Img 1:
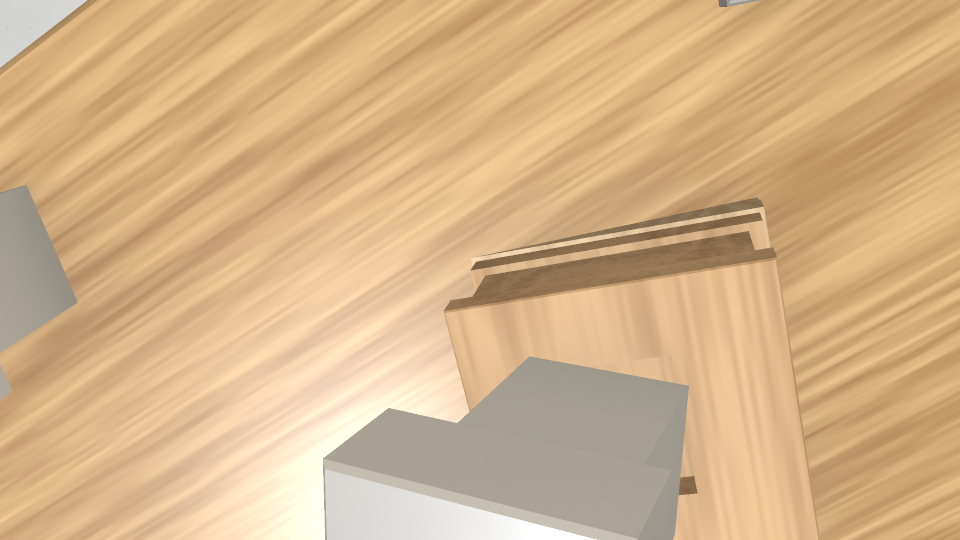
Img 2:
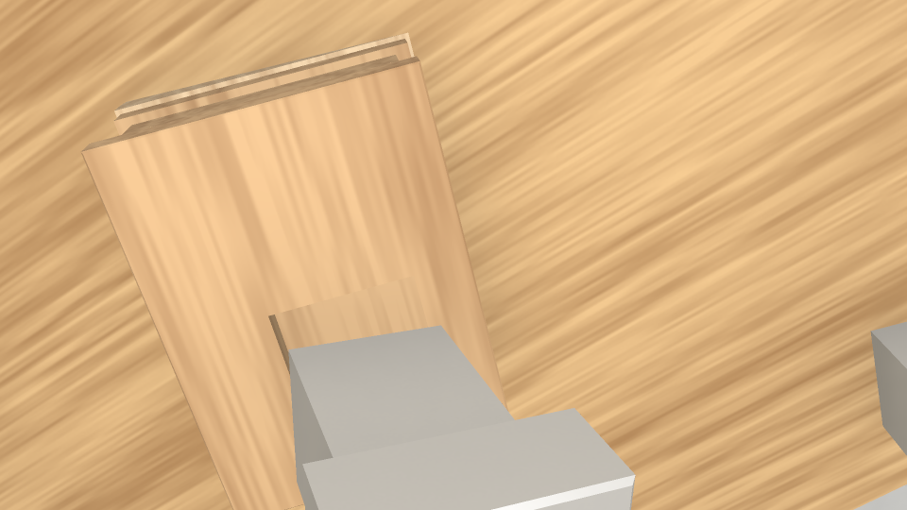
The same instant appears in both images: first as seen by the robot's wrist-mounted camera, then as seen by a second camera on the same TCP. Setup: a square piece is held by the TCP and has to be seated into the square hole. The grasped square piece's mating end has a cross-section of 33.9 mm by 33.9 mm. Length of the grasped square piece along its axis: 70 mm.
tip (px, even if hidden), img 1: (602, 443)
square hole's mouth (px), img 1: (608, 435)
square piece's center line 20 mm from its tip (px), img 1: (572, 487)
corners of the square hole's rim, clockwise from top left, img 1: (518, 376), (671, 355), (697, 493), (550, 508)
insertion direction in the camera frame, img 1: [0.19, -0.31, 0.93]
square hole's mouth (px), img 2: (361, 359)
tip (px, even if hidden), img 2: (367, 402)
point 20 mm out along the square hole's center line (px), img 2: (365, 403)
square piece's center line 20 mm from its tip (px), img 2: (394, 453)
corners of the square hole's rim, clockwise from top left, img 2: (268, 316), (413, 275), (448, 399), (312, 438)
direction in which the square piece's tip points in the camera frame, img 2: [-0.36, -0.37, 0.86]
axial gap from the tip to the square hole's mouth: 12.3 mm
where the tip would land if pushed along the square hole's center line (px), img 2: (365, 375)
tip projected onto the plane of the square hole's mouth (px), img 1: (606, 417)
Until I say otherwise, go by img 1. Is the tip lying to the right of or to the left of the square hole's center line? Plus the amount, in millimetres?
left, 1.0 mm
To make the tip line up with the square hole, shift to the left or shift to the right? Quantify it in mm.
right, 1.0 mm
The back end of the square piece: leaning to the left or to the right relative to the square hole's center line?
left
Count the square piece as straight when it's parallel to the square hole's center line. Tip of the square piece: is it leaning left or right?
Right.
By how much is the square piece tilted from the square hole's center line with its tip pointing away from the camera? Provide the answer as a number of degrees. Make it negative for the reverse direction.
1
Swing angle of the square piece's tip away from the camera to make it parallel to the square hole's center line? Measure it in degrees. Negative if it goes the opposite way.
-1
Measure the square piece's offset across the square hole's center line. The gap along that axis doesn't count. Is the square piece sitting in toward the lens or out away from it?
in
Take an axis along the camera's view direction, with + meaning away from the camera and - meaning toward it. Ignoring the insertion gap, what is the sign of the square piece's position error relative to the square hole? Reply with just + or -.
-
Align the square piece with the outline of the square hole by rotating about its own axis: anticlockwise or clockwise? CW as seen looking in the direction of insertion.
anticlockwise
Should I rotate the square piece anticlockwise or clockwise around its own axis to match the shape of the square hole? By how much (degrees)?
anticlockwise, 14°
